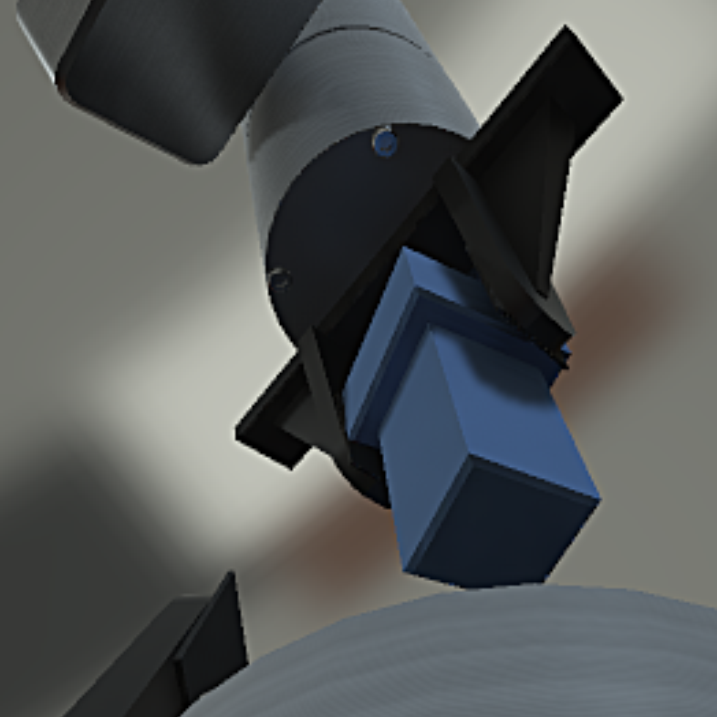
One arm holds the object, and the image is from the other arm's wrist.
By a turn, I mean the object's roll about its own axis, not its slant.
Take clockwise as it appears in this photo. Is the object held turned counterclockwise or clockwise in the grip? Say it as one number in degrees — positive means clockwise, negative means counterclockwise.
-17
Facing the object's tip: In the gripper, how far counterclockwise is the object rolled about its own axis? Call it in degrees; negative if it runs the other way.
17
